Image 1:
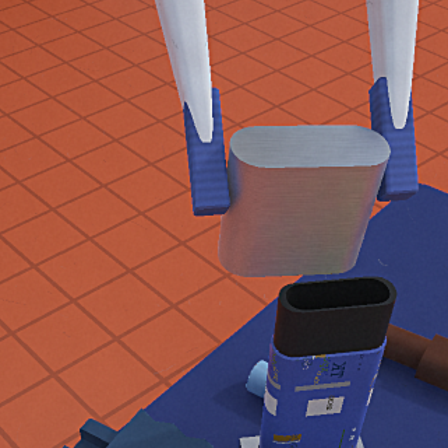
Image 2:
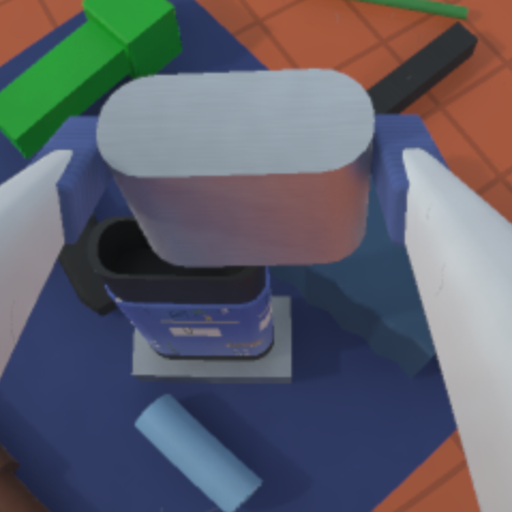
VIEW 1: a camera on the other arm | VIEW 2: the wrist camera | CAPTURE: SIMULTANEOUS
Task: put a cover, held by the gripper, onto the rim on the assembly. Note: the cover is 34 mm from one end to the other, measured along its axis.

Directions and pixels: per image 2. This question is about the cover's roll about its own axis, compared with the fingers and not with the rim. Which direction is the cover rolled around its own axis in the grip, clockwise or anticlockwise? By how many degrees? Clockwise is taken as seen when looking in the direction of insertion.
0°
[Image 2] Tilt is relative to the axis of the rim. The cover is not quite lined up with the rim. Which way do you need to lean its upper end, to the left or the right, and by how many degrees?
To the right, 2°
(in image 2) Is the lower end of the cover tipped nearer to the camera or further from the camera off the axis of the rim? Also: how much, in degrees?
4° nearer
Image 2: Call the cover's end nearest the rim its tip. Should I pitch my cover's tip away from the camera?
Yes.
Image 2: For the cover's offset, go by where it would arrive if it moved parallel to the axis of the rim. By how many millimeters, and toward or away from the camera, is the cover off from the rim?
4.9 mm toward the camera.
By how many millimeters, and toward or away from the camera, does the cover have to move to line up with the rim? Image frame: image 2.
4.9 mm away from the camera.
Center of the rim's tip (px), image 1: (337, 293)
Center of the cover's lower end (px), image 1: (287, 255)
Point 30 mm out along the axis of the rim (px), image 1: (355, 206)
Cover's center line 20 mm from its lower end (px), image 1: (300, 194)
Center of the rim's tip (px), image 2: (173, 247)
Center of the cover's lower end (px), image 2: (255, 221)
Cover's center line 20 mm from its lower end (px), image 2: (243, 168)
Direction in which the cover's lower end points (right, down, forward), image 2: [0.05, 0.58, 0.81]
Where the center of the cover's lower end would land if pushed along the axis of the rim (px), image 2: (258, 250)
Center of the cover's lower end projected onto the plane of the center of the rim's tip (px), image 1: (282, 298)
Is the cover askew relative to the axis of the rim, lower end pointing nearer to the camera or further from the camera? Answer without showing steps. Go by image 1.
Further
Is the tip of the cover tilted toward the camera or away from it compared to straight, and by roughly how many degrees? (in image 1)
Away from the camera, 2°
